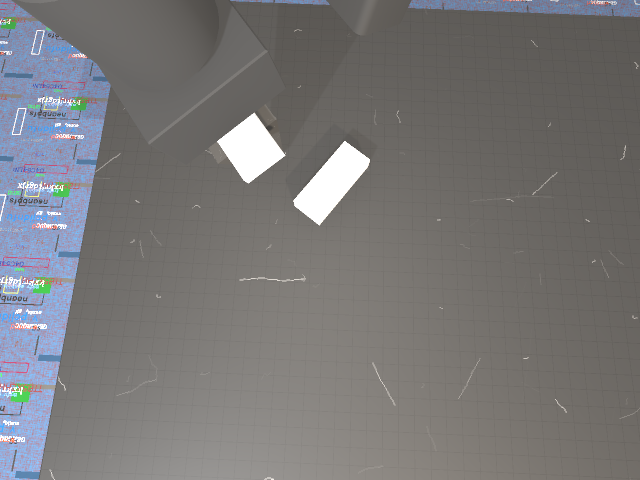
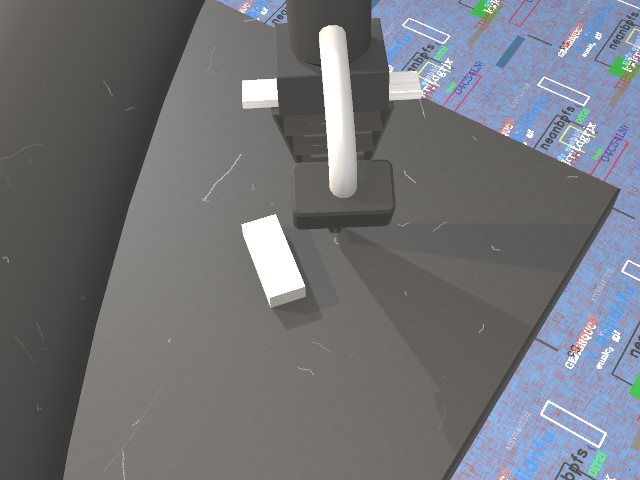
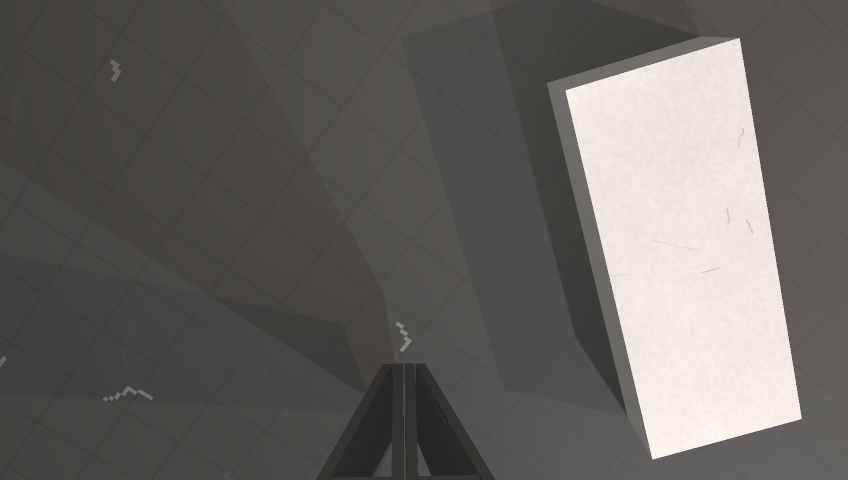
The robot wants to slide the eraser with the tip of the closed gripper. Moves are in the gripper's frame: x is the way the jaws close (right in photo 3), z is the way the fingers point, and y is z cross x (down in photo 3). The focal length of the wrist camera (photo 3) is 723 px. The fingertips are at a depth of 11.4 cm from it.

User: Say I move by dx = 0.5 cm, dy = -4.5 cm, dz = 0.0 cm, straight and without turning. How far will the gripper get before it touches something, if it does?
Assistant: All the way

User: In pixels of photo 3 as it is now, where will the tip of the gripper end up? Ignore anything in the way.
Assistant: [443, 130]

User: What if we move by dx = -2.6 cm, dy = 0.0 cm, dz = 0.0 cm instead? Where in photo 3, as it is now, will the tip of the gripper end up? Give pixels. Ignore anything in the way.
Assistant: [239, 404]
